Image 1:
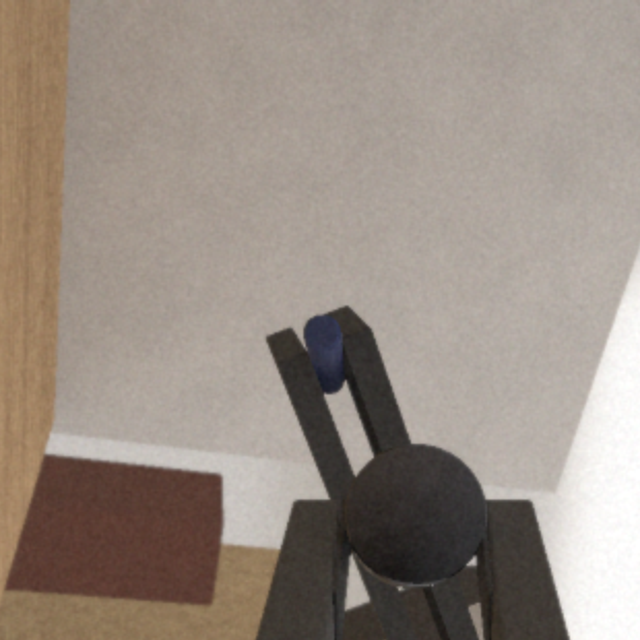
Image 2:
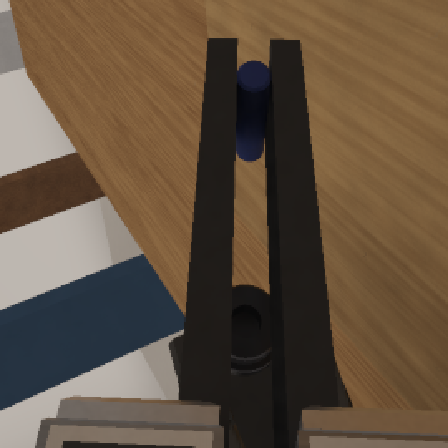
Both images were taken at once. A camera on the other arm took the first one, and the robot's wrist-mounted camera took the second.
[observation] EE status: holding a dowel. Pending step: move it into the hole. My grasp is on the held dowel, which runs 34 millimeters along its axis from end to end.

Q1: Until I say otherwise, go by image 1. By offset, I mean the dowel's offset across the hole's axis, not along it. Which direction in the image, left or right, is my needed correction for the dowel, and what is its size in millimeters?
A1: Right, 13 mm
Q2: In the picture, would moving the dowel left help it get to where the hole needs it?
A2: No
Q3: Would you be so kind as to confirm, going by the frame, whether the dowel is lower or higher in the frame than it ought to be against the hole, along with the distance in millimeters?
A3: Higher, 31 mm
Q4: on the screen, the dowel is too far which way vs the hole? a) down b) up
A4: b
